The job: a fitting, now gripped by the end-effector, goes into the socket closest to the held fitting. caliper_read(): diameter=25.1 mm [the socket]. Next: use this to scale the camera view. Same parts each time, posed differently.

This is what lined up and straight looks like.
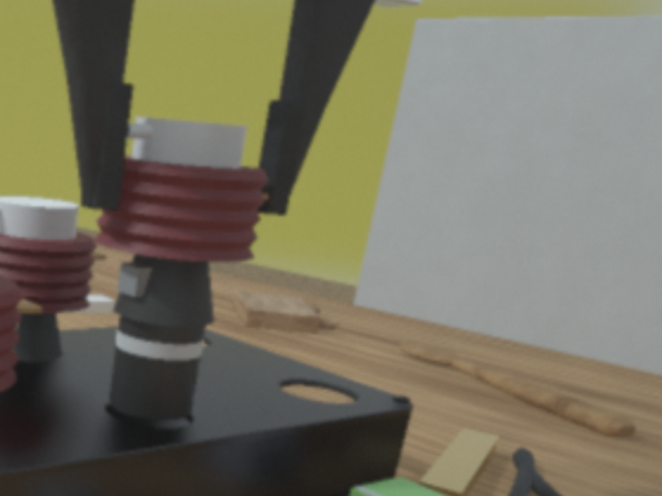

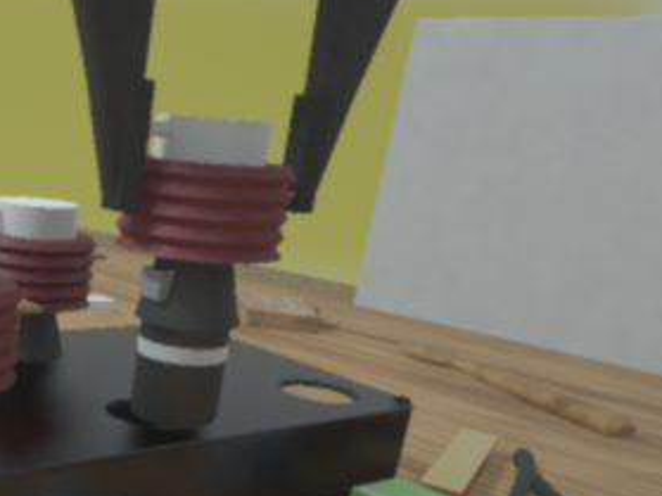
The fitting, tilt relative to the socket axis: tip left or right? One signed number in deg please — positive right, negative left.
0.7

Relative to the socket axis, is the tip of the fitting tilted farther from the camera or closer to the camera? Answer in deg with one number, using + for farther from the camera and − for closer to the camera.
0.5
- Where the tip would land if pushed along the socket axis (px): [171, 423]
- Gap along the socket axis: 3 mm

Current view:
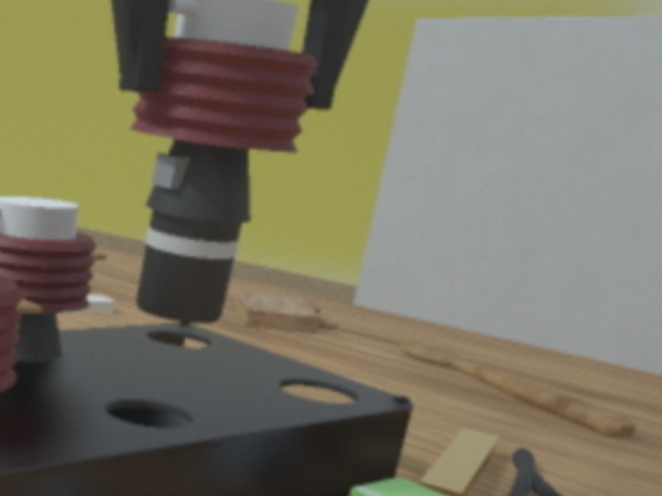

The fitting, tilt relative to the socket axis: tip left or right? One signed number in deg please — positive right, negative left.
-2.5

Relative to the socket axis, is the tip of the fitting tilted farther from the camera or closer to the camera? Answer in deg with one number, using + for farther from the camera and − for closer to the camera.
2.2
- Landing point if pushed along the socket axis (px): [162, 413]
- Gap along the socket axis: 30 mm

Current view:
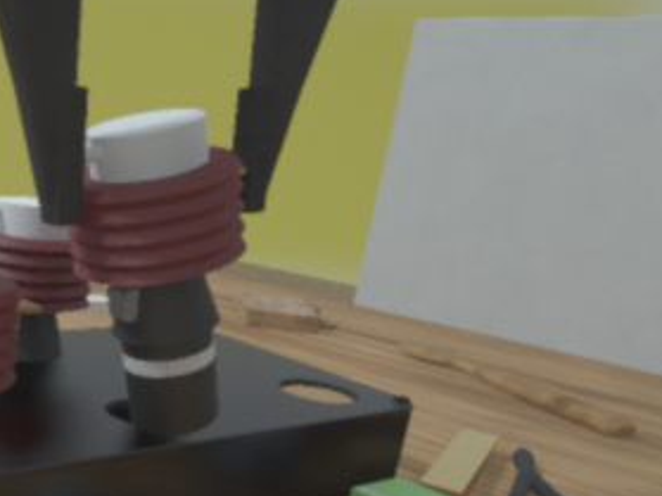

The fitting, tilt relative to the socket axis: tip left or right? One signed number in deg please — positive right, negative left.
13.1

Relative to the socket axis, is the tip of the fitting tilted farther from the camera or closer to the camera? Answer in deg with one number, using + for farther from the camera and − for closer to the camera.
10.3
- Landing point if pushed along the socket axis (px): [172, 428]
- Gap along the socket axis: 4 mm
